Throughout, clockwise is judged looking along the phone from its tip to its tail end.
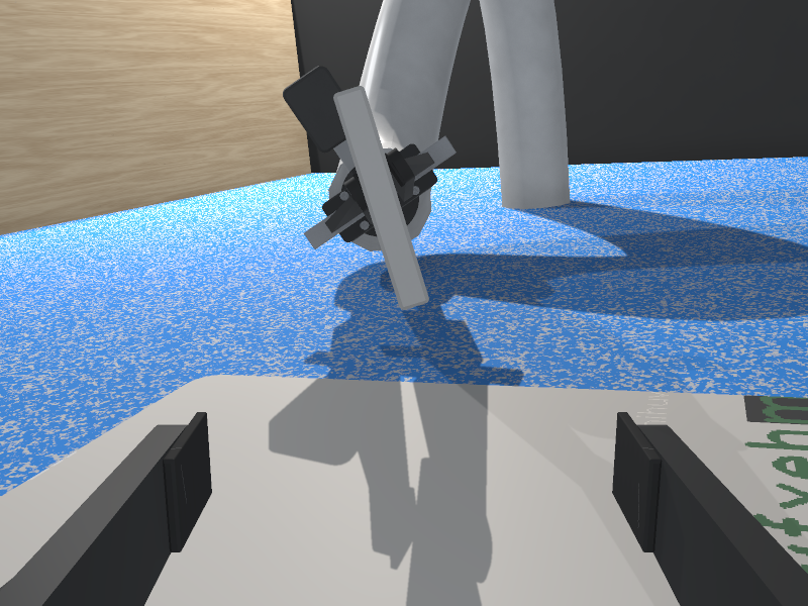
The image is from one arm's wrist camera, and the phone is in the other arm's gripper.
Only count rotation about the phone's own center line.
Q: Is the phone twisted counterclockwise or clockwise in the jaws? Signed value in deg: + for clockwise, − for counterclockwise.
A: 16.8
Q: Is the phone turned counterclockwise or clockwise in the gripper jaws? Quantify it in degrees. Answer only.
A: Clockwise, 16.8°
